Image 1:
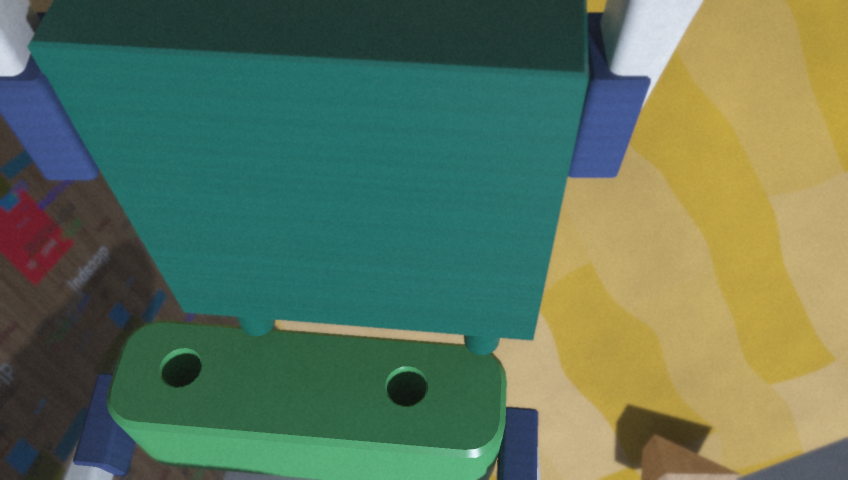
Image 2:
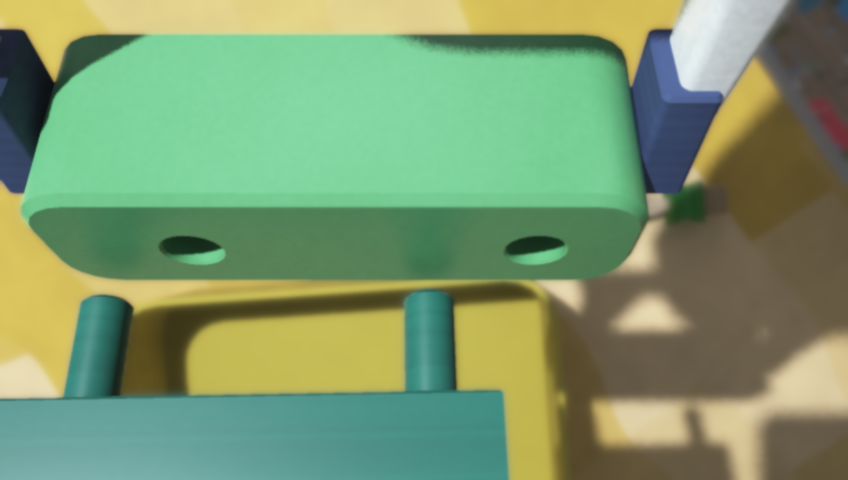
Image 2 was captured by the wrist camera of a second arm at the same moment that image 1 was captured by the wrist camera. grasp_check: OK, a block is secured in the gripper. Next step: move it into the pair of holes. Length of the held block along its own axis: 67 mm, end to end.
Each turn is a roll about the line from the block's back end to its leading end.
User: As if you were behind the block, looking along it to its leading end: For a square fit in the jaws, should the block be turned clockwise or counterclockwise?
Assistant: Counterclockwise
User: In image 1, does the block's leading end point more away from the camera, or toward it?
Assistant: Away
